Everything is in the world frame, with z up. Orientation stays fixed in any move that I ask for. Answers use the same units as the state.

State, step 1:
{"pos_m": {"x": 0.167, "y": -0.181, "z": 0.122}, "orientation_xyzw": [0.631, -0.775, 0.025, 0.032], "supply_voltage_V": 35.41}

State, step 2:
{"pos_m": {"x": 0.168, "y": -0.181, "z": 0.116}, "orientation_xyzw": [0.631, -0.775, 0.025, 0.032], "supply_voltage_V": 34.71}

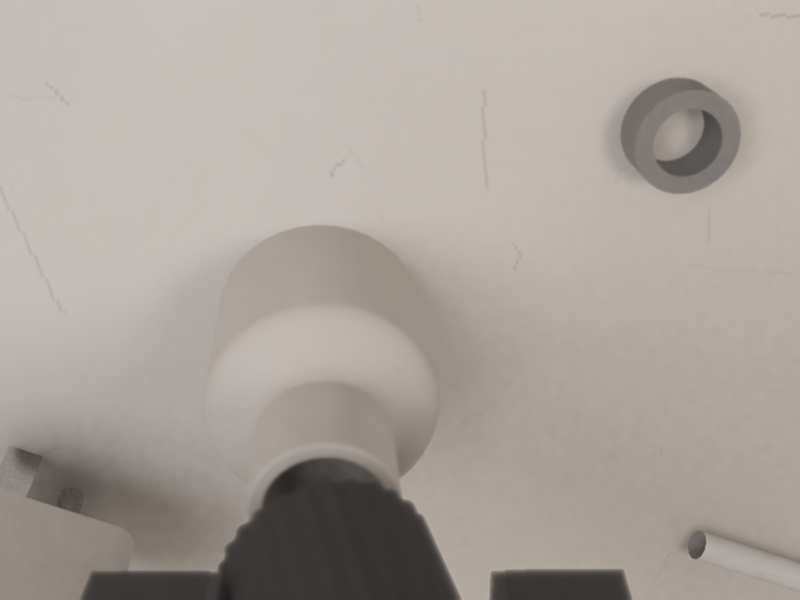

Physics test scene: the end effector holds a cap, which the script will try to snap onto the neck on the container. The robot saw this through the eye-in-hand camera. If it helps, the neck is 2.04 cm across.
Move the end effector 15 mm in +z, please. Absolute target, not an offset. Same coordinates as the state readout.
{"x": 0.168, "y": -0.181, "z": 0.131}
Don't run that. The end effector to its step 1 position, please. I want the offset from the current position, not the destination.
{"x": -0.001, "y": 0.000, "z": 0.006}
